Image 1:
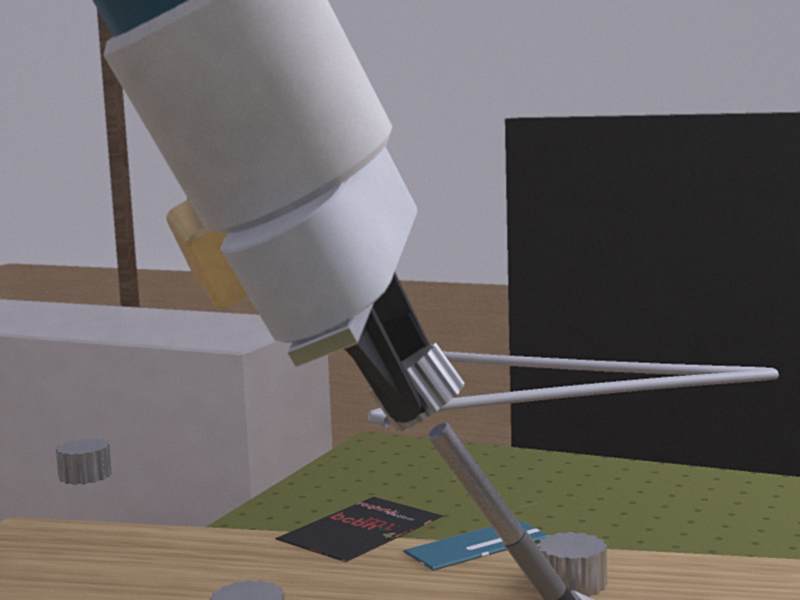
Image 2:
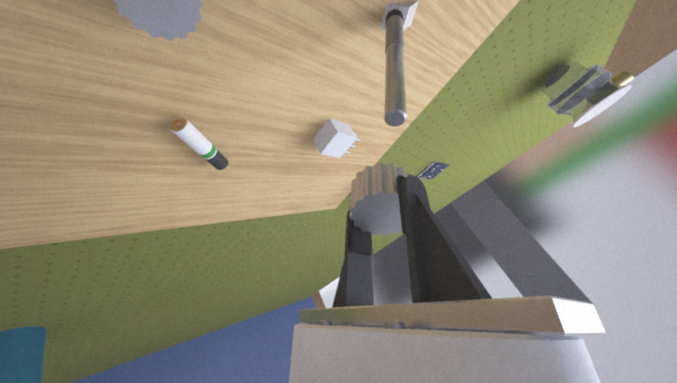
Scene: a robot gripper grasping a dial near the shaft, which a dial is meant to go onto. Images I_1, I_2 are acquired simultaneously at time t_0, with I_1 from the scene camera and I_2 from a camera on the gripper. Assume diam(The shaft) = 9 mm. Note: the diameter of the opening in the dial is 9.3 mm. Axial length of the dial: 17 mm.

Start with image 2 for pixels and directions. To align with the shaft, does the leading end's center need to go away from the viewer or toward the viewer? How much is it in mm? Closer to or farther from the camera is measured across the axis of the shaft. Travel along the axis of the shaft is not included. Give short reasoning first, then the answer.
Image 2: leading end at x=381, y=186, shaft at x=395, y=119
Image 1: leading end at x=430, y=407, shaft at x=437, y=429
Let g be the gap along the axis, d the offset away from image 2's camera, and s the offset to the right in image 2
s ≈ -5.3 mm
In image 2 it looks 28.6 mm out along the axis: 0.65 g + 0.76 d + 0.03 s = 28.6
In image 1 it looks 7.5 mm out along the axis: 0.92 g - 0.36 d + 0.13 s = 7.5
Solving: g = 17.8 mm, d = 22.6 mm
So: 22.6 mm toward
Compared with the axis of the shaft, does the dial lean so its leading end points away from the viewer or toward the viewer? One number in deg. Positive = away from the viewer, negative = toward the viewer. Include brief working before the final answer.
If it were straight, the dial would be seen about 56° from end-on
It's seen about 45° from end-on
Its rear end leans 56 - 45 = 11° toward the viewer, so its leading end points away from the viewer
So: 11
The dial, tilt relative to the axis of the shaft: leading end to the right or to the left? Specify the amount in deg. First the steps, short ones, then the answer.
Leading end at x=381, y=186
10 mm back along its center line: x=383, y=203
If it were straight, that would be at x=381, y=205
The difference has a component of 1.6 px to the right
At about 2.38 px/mm, that's 1.6 / 2.38 = 0.7 mm
Its rear end leans asin(0.7 / 10) = 4° that way, so its leading end points to the left
So: 4° left
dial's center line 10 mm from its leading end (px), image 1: x=413, y=383
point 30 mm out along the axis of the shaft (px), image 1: x=391, y=365
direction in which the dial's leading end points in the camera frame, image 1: [0.58, 0.81, 0.07]
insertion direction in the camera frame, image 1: [0.55, 0.79, 0.28]
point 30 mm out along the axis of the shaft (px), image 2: x=396, y=179
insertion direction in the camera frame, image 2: [0.12, -0.84, 0.53]
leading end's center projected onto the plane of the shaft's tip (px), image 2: x=382, y=156
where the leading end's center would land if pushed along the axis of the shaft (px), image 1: x=458, y=446
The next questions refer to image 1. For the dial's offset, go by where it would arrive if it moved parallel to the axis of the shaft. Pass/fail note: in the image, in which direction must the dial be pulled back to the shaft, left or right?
Left
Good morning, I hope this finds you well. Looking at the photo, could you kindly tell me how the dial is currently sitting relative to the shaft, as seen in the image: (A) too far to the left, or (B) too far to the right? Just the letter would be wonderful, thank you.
B
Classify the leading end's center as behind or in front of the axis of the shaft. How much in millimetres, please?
23.2 mm in front
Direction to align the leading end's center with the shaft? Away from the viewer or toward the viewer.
away
